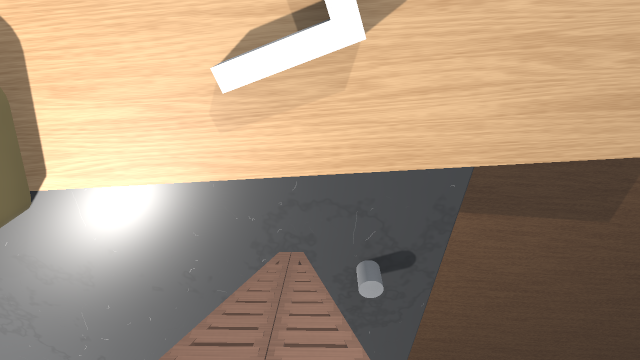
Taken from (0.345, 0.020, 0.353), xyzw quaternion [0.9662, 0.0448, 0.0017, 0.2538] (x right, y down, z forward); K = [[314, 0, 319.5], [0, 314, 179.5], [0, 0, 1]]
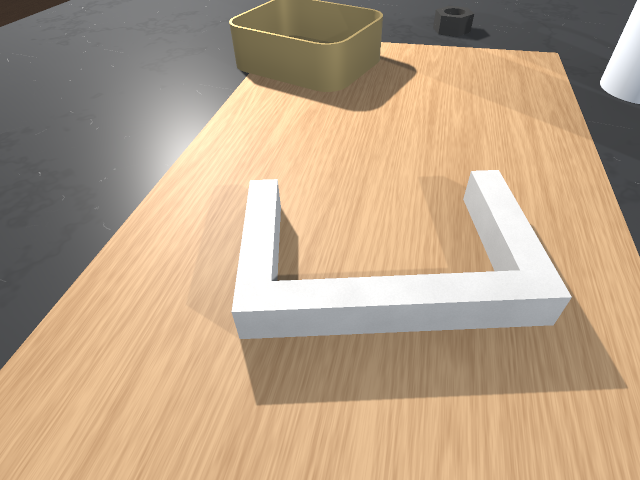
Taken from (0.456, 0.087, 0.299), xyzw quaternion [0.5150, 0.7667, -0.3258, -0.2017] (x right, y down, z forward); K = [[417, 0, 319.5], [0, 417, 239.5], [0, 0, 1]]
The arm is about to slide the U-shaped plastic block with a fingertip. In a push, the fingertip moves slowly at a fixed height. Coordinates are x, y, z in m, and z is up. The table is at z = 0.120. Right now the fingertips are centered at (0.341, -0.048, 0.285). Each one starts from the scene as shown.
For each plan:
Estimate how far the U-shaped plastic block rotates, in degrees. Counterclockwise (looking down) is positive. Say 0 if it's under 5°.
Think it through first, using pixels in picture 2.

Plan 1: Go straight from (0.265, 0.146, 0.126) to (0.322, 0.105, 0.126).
Center of mass: (388, 265)
Path: (562, 262) to (470, 320)
Looking along the push, its line passes 0.046 m left of the center of mass.
Pushing on the left turns it clockwise.
Answer: -19

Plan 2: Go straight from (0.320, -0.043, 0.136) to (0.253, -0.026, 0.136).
Center of mass: (388, 265)
Path: (210, 227) to (288, 169)
Looking along the push, its line passes 0.096 m left of the center of mass.
Pushing on the left turns it clockwise.
Answer: -17

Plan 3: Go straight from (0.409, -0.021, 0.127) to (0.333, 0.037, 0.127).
Center of mass: (388, 265)
Path: (145, 384) to (332, 294)
Looking along the push, its line passes 0.002 m left of the center of mass.
The fingertip meets that side 62° from head-on, so it slides along it, and the force ends up left of the center of mass.
That turns it clockwise.
Answer: -16

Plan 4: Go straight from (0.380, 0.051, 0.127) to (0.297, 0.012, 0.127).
Center of mass: (388, 265)
Path: (321, 385) to (315, 237)
Looking along the push, its line passes 0.038 m left of the center of mass.
Pushing on the left turns it clockwise.
Answer: -35

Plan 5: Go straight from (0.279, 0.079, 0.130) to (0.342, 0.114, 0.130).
Center of mass: (388, 265)
Path: (436, 242) to (485, 357)
Looking along the push, its line passes 0.031 m left of the center of mass.
Pushing on the left turns it clockwise.
Answer: -22

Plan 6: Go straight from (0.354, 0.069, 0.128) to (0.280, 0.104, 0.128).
Center of mass: (388, 265)
Path: (379, 346) to (480, 257)
Looking along the push, its line passes 0.029 m right of the center of mass.
Pushing on the right turns it counterclockwise.
Answer: 19

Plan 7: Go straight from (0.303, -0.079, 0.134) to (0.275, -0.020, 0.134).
Center of mass: (388, 265)
Path: (177, 198) to (281, 193)
Looking along the push, its line passes 0.063 m left of the center of mass.
Pushing on the left turns it clockwise.
Answer: -9
